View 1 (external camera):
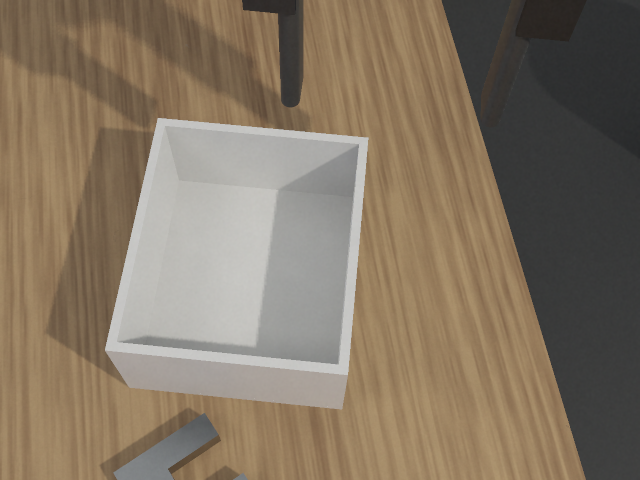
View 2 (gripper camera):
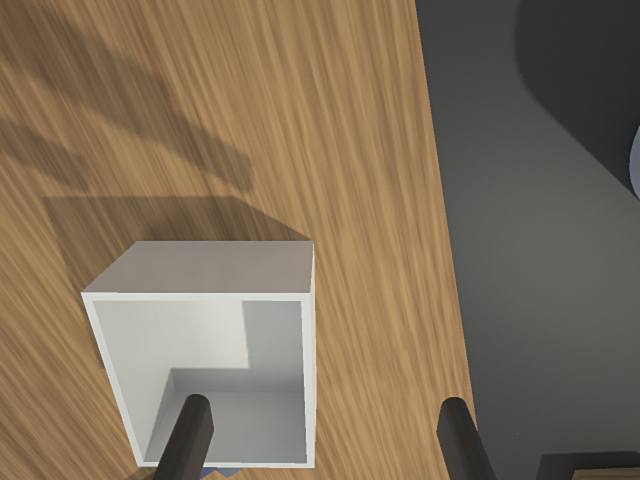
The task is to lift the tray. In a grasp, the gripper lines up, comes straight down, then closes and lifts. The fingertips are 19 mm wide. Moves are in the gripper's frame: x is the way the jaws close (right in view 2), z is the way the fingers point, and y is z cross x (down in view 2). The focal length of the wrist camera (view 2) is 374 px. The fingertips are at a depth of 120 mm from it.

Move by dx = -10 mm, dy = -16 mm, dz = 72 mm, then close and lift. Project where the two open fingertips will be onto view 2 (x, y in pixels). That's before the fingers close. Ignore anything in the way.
(229, 262) and (380, 263)

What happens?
A finger hits the tray on the way in.
